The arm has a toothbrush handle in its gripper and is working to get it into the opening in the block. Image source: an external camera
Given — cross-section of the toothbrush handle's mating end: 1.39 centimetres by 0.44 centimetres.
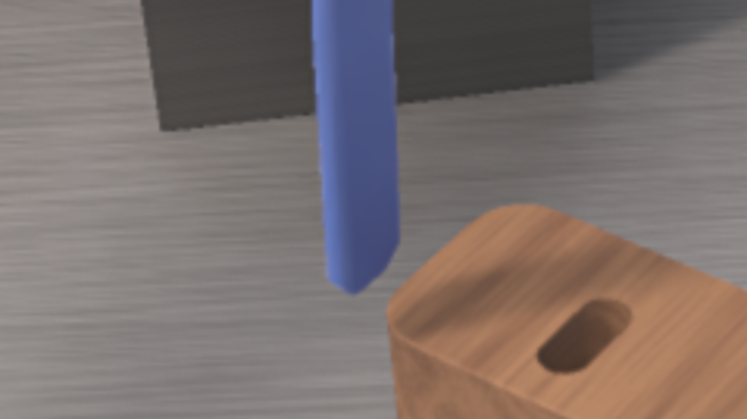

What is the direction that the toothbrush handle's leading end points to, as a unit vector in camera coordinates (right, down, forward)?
[0.05, 0.79, 0.61]
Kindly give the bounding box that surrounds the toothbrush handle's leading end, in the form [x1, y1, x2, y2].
[343, 260, 386, 295]
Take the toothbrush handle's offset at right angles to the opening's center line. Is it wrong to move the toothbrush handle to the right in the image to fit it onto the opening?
No
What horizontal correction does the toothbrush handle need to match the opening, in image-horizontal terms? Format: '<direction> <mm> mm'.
right 30.0 mm
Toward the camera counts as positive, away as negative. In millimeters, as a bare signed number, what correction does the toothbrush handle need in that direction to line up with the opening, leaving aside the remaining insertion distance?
5.6
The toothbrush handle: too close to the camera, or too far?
Too far
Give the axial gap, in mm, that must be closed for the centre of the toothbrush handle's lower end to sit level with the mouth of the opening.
8.9 mm
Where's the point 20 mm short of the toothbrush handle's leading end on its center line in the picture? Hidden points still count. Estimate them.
(360, 168)
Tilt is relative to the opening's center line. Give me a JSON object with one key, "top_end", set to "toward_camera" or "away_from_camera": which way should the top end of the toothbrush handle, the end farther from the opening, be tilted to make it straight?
{"top_end": "away_from_camera"}
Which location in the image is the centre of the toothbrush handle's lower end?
(365, 277)
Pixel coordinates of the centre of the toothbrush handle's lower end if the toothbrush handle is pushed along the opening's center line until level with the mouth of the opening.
(370, 325)
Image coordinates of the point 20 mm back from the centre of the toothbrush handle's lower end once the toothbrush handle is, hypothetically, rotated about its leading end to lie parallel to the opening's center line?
(353, 166)
